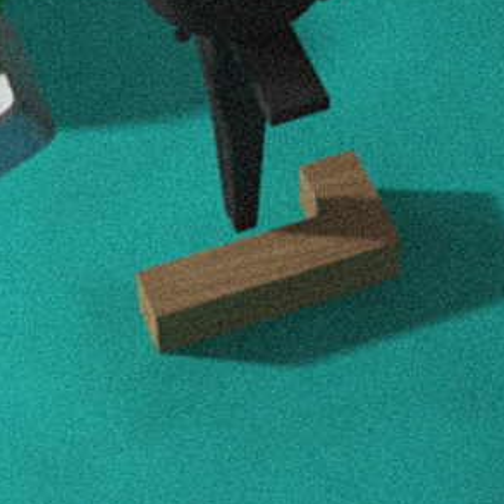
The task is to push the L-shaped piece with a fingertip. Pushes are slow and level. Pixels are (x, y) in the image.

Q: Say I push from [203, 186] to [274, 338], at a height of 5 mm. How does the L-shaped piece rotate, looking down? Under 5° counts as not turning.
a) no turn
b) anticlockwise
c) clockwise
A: b
